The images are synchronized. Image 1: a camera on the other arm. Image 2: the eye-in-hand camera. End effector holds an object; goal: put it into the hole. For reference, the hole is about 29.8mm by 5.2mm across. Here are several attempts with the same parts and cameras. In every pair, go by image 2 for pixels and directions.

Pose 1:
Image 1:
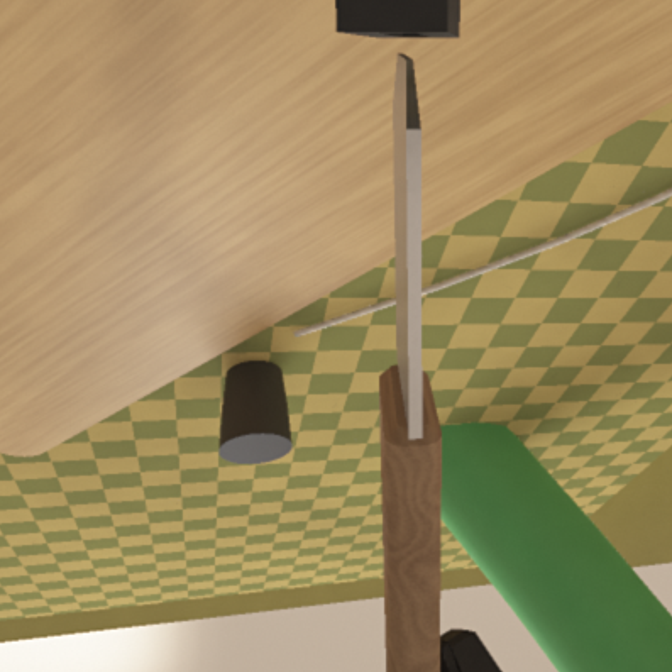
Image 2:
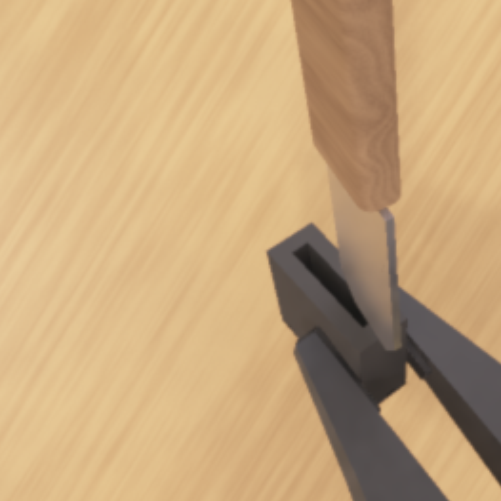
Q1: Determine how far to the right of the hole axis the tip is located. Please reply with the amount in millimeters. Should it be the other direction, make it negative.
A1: +8

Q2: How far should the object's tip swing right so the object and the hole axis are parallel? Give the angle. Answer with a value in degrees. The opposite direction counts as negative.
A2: -1

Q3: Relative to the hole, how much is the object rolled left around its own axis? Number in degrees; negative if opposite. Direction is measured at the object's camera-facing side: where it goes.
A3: +11

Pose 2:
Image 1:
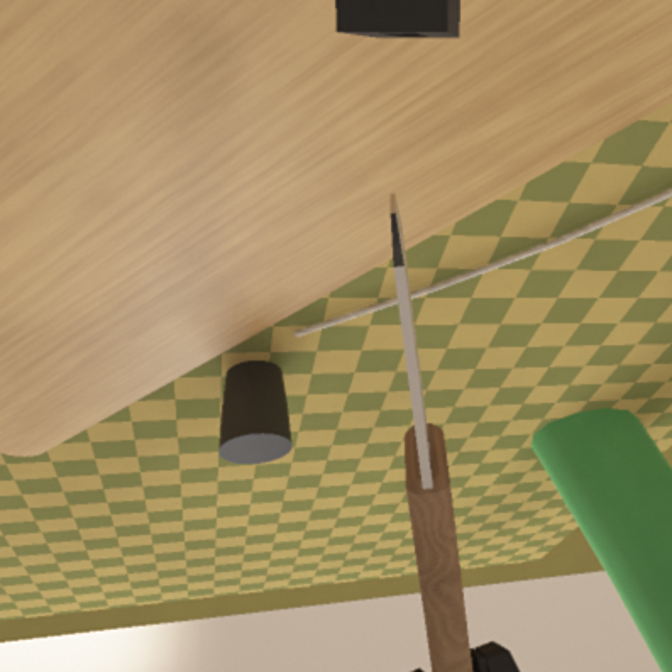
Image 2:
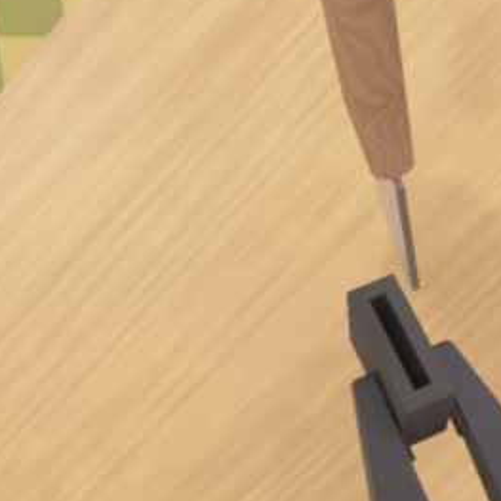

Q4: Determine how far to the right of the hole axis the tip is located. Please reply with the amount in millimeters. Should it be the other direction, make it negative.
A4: -1

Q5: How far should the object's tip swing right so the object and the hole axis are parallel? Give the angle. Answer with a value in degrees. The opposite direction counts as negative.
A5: -7

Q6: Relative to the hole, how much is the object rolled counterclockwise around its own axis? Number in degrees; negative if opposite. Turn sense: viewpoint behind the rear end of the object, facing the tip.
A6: -7

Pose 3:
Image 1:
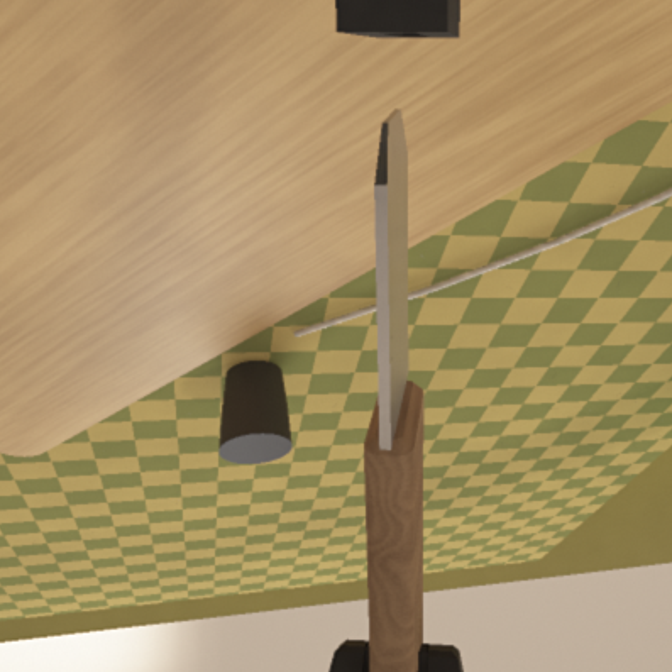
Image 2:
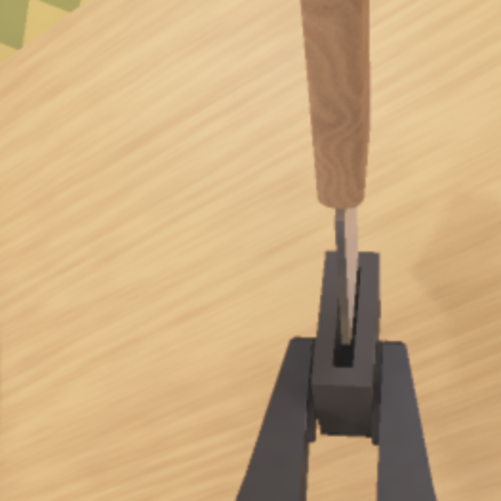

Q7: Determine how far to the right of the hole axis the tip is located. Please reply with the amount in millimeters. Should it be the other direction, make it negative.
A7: +1

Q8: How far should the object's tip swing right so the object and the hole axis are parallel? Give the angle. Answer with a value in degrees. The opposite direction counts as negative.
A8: +1

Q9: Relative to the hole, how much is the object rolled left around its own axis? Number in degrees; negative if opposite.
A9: 0

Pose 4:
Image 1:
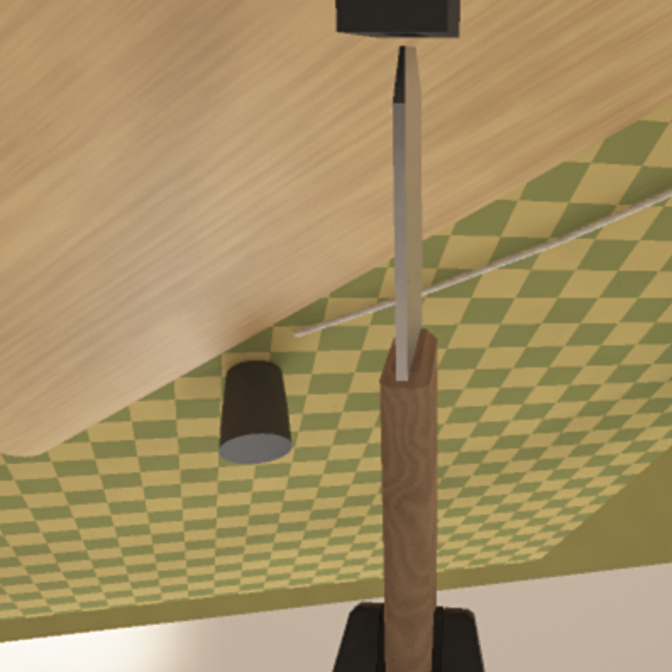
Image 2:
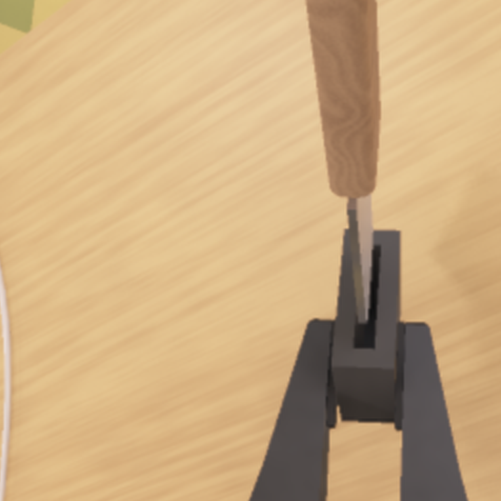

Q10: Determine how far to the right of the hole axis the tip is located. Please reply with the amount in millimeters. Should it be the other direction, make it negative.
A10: 0

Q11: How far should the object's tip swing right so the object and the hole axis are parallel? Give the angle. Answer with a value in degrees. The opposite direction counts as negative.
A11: 0

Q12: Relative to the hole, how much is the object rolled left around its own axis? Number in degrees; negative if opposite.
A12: 0
